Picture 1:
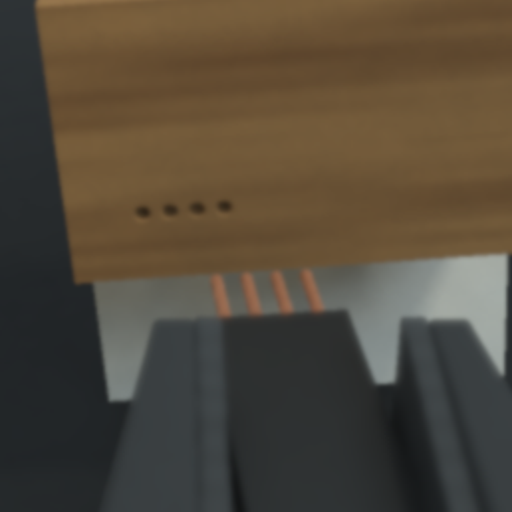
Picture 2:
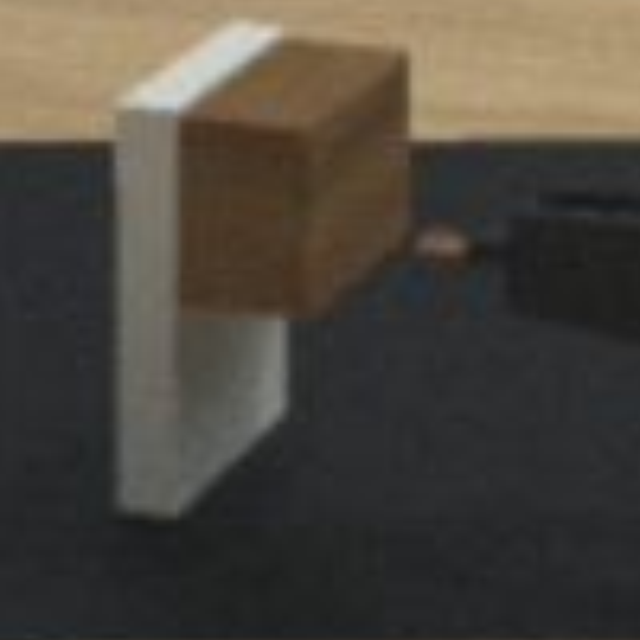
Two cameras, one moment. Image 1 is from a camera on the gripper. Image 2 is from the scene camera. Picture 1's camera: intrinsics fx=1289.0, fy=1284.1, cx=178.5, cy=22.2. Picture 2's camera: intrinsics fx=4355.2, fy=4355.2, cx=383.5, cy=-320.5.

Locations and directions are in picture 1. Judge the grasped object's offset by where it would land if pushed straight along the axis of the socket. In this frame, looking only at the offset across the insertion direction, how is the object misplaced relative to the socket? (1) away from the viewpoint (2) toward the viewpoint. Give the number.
2

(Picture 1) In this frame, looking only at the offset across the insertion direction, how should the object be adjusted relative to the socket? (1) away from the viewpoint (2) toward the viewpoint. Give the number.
1

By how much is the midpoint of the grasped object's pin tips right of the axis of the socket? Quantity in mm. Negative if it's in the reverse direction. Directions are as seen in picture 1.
7

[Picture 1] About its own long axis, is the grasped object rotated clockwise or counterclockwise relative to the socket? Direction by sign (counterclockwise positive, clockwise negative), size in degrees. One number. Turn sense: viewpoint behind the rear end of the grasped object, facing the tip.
-5

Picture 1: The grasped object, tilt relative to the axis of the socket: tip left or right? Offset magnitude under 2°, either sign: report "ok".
left

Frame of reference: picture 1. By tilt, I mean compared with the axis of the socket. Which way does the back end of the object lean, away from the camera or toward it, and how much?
Toward the camera, 3 degrees.

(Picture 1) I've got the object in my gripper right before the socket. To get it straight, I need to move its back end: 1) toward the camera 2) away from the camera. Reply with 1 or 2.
2
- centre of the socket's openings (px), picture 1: [183, 211]
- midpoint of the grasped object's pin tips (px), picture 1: [260, 277]
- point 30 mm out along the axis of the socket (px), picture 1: [184, 443]
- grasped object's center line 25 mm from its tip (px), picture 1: [319, 483]
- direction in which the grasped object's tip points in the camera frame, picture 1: [-0.10, -0.37, 0.92]
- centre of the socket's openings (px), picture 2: [334, 250]
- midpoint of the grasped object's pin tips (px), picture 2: [421, 243]
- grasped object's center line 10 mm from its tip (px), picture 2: [487, 245]
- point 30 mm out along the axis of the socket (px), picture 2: [526, 273]
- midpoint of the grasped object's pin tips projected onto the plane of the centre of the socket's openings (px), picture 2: [349, 234]
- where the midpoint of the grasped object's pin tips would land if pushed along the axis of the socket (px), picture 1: [253, 202]

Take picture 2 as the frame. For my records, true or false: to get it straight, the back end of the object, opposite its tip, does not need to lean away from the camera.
True

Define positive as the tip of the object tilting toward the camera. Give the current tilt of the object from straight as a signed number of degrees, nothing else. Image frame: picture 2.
5
